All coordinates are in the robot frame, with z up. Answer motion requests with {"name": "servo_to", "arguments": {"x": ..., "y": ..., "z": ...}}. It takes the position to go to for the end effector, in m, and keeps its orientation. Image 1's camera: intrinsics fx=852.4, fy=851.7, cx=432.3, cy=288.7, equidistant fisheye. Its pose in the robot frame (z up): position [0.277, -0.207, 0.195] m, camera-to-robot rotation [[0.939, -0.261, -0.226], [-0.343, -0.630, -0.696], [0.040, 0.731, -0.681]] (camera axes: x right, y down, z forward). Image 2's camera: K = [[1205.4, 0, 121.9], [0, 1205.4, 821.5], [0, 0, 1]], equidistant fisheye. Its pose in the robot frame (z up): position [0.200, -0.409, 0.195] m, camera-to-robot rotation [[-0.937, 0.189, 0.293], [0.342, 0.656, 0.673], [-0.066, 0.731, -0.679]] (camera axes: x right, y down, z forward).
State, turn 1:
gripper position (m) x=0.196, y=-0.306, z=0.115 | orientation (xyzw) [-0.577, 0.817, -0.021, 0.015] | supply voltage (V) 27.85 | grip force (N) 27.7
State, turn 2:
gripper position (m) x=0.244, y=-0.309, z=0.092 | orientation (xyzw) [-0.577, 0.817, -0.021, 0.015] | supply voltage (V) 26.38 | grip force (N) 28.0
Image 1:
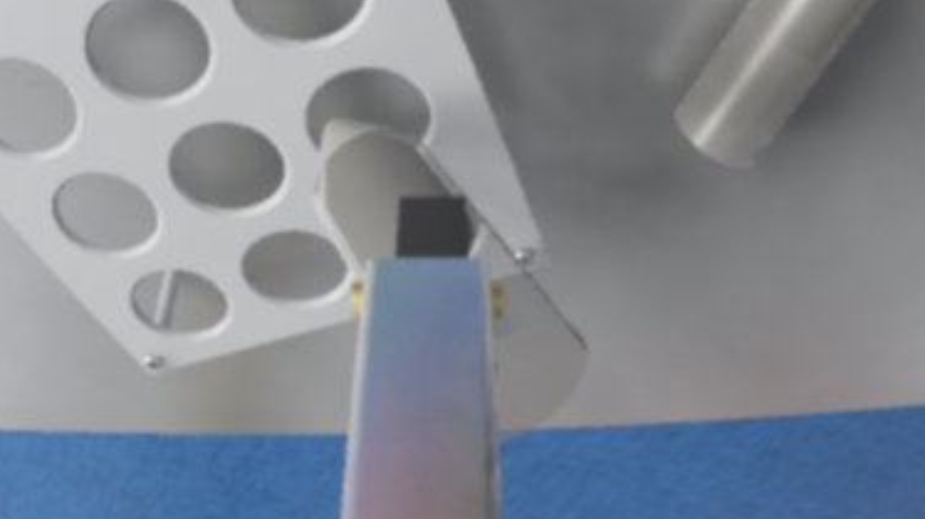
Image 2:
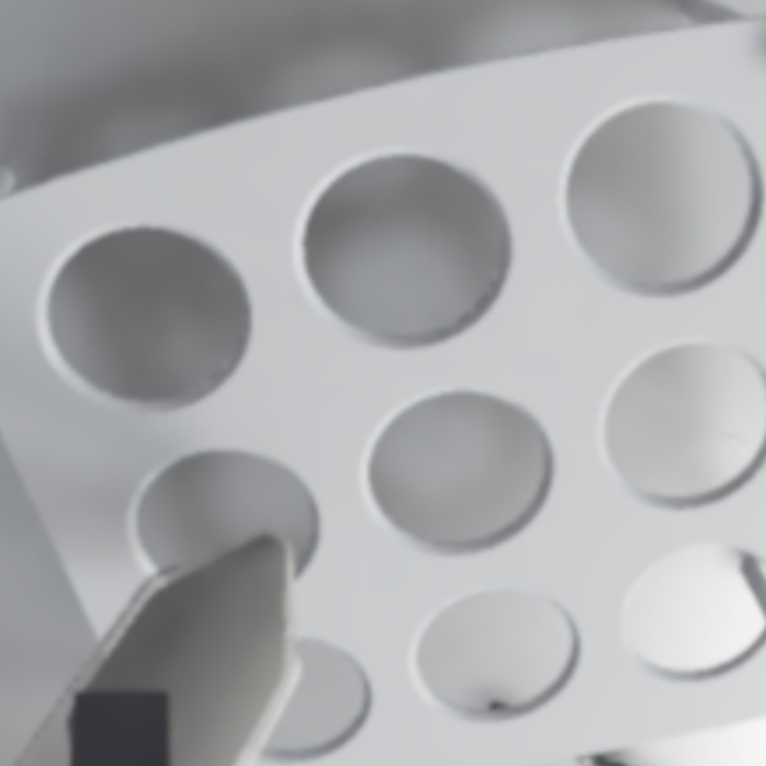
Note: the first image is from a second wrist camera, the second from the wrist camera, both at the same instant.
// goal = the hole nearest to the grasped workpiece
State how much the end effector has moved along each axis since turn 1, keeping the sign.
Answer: x=0.048, y=-0.003, z=-0.023
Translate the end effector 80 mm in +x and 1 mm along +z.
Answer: {"name": "servo_to", "arguments": {"x": 0.324, "y": -0.309, "z": 0.093}}
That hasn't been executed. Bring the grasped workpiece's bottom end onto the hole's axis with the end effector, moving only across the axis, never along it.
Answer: {"name": "servo_to", "arguments": {"x": 0.251, "y": -0.312, "z": 0.092}}
